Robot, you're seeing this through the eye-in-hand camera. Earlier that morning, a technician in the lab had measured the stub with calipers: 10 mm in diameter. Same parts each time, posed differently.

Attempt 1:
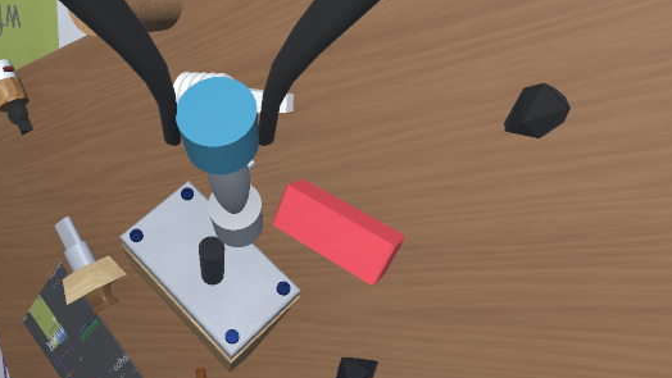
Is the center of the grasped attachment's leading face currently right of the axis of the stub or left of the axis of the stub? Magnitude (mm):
Right, 9.9 mm
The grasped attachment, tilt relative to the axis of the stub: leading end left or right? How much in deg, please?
Right, 6°
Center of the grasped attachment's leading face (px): [238, 224]
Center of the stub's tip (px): [211, 248]

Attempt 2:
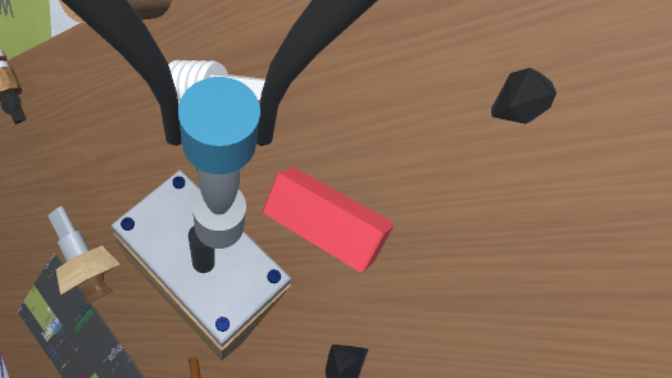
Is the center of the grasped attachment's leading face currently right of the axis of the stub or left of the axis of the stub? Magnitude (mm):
Right, 7.0 mm
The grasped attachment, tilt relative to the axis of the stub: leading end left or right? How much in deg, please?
0°
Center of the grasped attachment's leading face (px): [219, 225]
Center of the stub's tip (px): [201, 235]

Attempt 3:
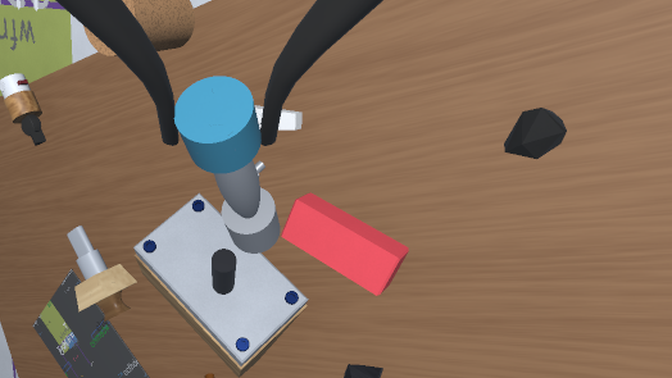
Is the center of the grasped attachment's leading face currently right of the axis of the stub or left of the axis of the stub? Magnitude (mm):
Right, 10.9 mm
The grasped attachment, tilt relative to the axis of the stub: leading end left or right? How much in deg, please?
Right, 12°
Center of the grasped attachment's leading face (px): [255, 230]
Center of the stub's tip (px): [223, 260]

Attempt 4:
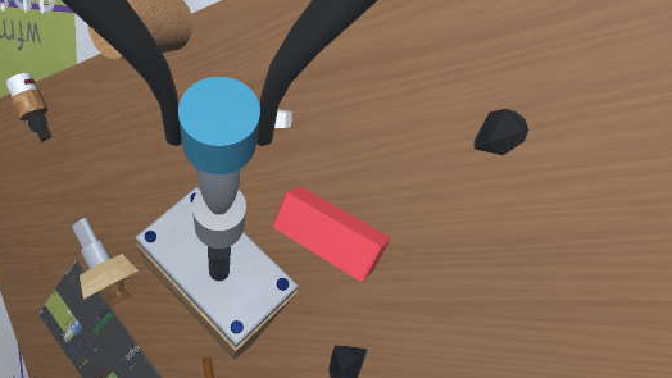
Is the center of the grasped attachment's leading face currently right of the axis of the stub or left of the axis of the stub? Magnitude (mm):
0.0 mm
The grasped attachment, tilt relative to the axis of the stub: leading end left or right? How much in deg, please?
0°
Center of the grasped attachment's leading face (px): [219, 225]
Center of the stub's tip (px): [219, 248]

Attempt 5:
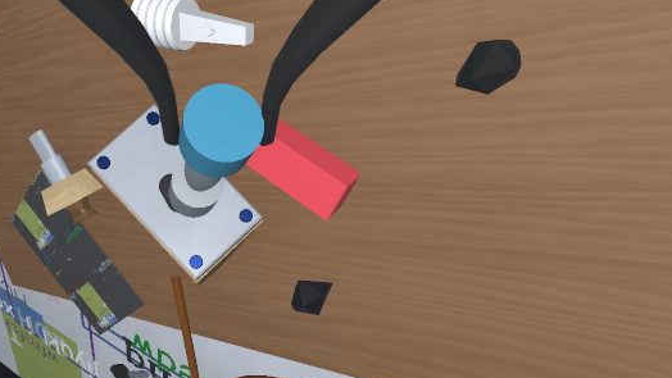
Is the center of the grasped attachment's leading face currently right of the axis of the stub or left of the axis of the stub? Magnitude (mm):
Right, 8.4 mm
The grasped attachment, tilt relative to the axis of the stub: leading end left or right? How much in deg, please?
Left, 9°
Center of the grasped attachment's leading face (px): [192, 193]
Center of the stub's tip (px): [171, 185]

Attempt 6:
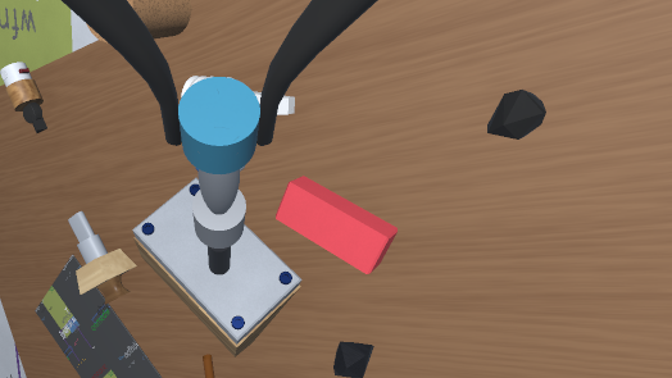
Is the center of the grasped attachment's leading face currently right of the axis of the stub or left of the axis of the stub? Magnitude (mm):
0.0 mm
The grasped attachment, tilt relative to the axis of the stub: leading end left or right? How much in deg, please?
0°
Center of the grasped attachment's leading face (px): [219, 225]
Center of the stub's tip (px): [219, 240]

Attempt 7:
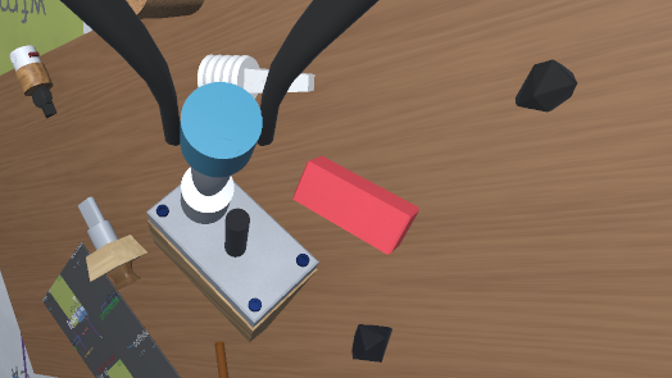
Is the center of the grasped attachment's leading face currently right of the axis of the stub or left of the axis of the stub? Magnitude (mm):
Left, 13.0 mm
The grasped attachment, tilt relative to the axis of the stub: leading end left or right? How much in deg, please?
Left, 5°
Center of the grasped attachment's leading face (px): [204, 200]
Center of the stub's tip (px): [237, 219]

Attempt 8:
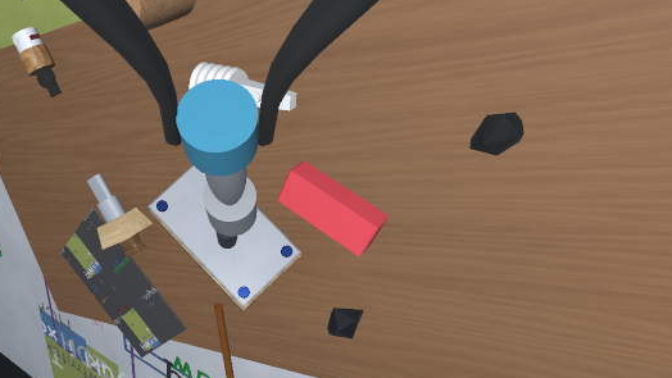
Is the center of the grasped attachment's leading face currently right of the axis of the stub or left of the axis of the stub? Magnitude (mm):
Right, 3.0 mm
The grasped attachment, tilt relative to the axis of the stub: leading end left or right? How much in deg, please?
Right, 3°
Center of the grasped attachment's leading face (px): [232, 213]
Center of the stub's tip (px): [226, 228]
